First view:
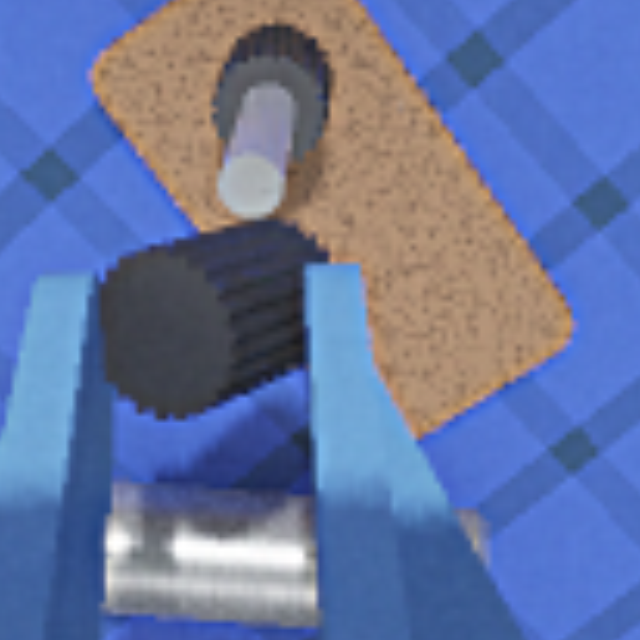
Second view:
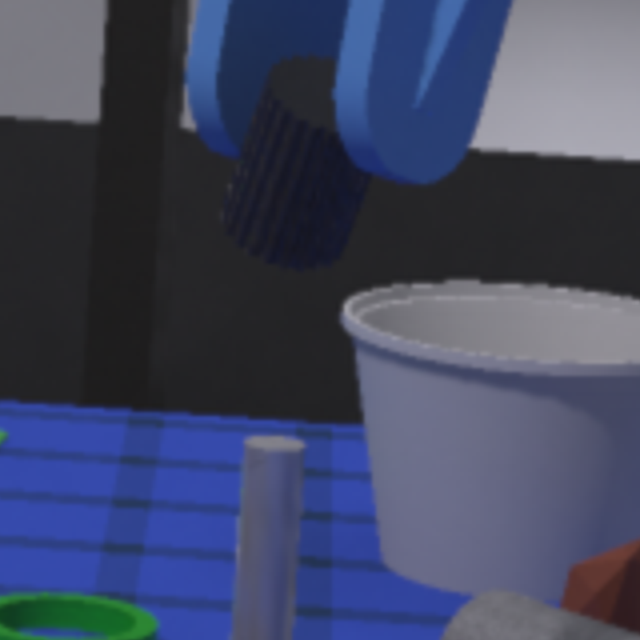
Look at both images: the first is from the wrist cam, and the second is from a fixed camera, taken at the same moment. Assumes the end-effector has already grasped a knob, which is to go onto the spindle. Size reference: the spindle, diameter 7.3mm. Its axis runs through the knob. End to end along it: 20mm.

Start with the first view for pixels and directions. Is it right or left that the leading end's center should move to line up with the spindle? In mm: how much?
5 mm left

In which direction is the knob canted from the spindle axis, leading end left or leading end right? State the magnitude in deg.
28° right

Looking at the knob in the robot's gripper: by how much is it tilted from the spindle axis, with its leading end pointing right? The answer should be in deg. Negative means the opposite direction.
28

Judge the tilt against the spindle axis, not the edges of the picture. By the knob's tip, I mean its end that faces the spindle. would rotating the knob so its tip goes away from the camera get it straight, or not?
no

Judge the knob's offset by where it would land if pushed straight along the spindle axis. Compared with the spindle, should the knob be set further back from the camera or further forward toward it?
Further forward

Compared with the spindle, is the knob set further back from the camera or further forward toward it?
Further back
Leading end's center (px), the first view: (275, 294)
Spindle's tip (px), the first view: (250, 185)
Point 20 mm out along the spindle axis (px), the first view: (235, 246)
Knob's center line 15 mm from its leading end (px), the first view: (192, 324)
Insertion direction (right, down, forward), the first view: [-0.01, -0.38, 0.93]
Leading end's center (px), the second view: (282, 230)
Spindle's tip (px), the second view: (275, 443)
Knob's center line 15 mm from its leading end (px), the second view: (318, 130)
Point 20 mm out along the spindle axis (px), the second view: (286, 276)
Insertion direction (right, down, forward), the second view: [-0.07, 0.99, 0.16]
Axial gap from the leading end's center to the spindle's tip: 24 mm
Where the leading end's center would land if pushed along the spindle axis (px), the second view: (268, 432)
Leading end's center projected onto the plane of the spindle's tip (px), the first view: (289, 214)

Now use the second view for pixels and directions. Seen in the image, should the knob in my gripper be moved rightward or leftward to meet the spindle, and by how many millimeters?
Rightward, 1 mm

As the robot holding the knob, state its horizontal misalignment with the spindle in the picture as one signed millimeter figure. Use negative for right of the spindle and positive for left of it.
+1 mm

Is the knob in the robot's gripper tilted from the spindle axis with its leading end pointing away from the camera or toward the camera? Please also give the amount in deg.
25° away
